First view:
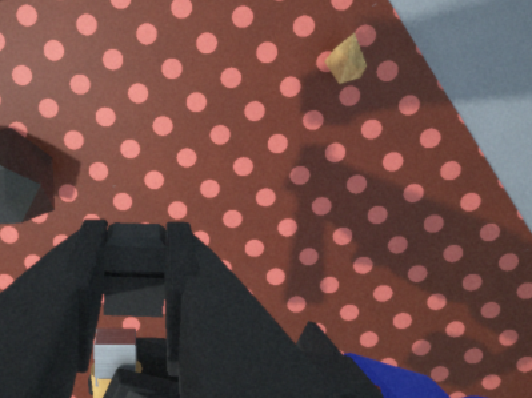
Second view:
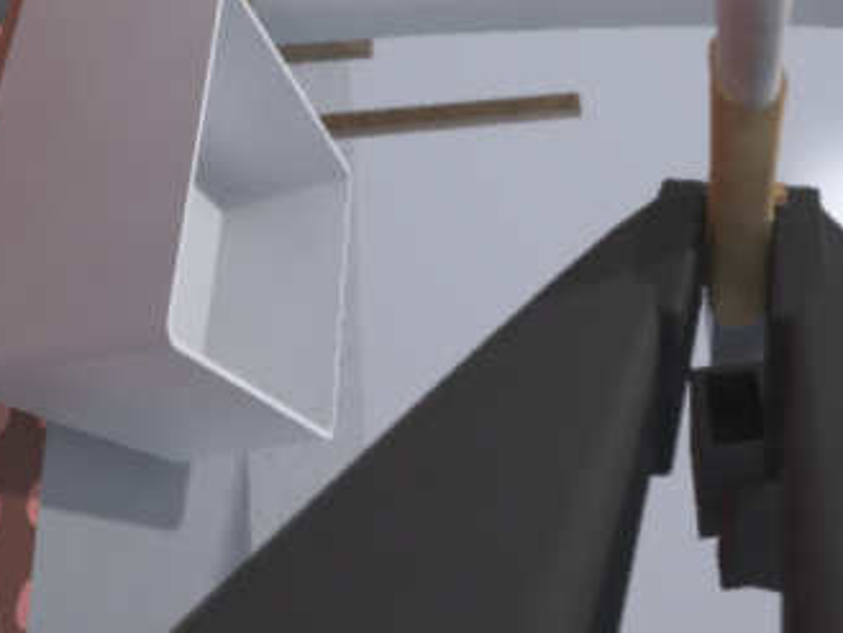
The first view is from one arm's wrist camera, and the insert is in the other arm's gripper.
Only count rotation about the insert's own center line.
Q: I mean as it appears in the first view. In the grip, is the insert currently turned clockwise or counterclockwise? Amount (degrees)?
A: Clockwise, 11°

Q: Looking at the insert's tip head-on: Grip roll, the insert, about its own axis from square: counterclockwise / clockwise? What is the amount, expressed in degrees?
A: Clockwise, 11°

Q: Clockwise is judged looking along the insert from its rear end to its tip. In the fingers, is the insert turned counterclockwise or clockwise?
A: Counterclockwise

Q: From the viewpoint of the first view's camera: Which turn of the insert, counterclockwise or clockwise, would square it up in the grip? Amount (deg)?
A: Counterclockwise, 11°
